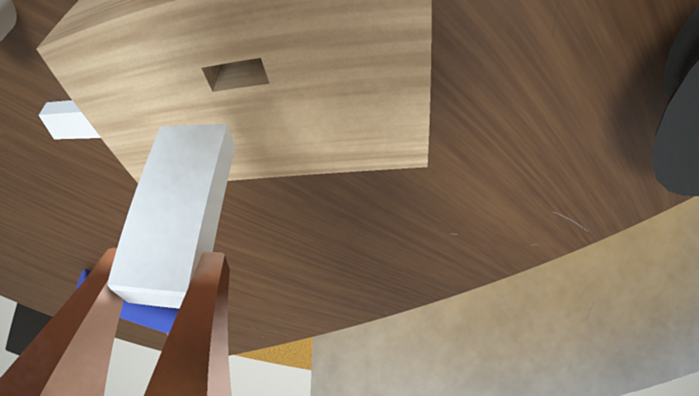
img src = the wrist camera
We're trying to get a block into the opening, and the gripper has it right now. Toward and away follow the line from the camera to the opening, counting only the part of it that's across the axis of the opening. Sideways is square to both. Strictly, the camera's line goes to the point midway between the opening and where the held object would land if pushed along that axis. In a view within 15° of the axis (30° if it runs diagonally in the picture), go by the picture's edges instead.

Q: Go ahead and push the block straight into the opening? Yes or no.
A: No. Twist the block 7 degrees counterclockwise, as seen from its rear end. Shift the block 3.9 mm right and 1.3 mm farther from the camera. Then slide it straight in.

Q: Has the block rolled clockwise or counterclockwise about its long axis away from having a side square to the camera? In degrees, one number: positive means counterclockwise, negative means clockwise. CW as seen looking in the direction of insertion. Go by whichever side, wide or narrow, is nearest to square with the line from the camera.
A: 29

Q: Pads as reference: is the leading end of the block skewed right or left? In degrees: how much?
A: 1 degree right

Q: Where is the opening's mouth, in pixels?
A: (235, 75)

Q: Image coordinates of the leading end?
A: (198, 134)

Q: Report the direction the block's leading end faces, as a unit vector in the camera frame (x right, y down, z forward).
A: [0.01, -0.83, 0.56]

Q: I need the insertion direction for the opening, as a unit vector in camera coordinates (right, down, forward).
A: [0.01, -0.83, 0.56]

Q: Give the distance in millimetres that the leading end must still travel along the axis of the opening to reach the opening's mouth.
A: 24.2 mm

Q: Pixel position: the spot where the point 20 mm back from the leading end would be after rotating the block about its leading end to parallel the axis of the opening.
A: (175, 212)

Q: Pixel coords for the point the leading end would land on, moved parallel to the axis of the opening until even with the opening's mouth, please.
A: (222, 67)
